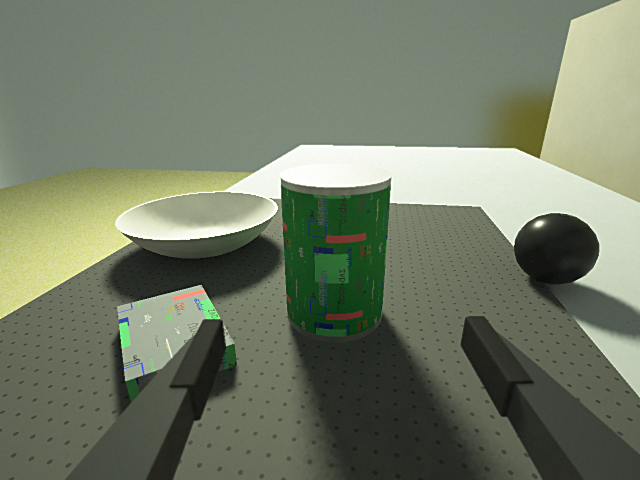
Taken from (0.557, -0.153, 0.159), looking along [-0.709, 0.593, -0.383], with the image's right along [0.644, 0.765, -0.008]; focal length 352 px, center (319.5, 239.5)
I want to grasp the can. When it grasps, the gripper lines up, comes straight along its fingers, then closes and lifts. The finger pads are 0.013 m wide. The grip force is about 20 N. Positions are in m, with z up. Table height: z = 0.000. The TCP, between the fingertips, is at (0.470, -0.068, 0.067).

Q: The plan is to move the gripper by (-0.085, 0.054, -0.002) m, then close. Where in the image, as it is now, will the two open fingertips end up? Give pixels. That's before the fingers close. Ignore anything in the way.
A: (242, 244) and (387, 243)

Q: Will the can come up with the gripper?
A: No
